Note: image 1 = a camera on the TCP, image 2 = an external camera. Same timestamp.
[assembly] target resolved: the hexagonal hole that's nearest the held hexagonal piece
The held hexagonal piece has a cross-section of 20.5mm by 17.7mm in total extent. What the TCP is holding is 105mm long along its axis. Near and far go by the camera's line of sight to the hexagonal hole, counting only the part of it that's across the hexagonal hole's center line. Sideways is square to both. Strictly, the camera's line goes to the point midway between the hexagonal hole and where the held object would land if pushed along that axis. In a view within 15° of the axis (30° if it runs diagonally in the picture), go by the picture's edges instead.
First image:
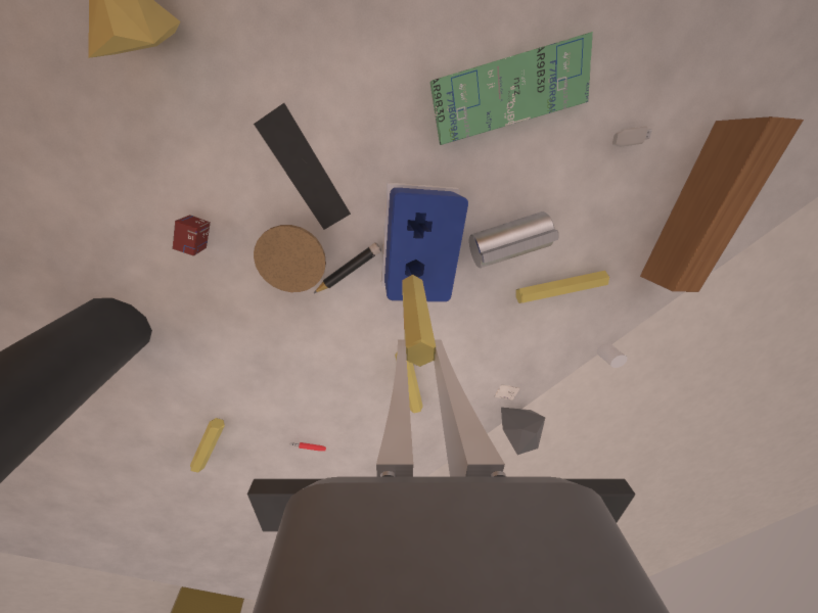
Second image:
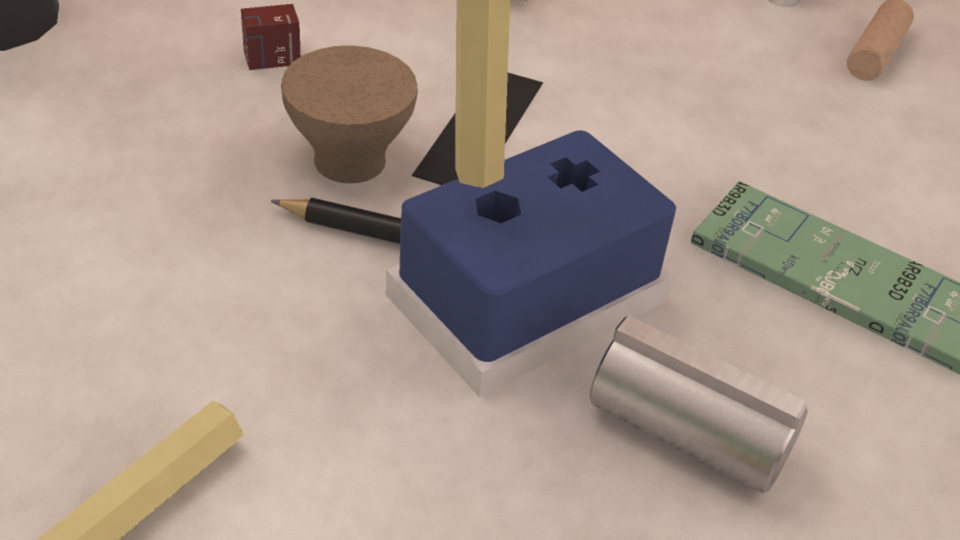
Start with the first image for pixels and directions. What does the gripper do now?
Swing the held hexagonal piece's tail end 5° right and 3° farther from the camera, pivoting on its leading end. Roll it 4° clockwise, as seen from its tail end. Shift the held hexagonal piece 7 mm right and 6 mm closer to the camera. Then push it straight in.
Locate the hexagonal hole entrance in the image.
(414, 269)
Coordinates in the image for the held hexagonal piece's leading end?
(412, 284)
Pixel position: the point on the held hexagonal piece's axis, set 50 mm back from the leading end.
(415, 310)
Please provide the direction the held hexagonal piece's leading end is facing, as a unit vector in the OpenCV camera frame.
[0.00, -0.48, 0.88]
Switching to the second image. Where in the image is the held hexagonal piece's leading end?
(479, 175)
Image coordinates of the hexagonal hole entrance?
(498, 206)
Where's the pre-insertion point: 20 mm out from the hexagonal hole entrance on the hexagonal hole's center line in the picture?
(502, 168)
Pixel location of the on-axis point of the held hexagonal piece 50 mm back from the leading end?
(481, 65)
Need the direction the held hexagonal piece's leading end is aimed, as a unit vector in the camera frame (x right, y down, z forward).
[-0.02, 0.77, 0.64]
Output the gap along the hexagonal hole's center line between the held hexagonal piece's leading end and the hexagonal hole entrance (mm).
17 mm
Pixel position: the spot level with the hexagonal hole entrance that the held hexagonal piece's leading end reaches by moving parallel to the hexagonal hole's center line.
(476, 208)
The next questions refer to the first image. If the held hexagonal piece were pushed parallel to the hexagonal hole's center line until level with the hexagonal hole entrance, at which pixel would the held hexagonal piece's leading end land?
(409, 277)
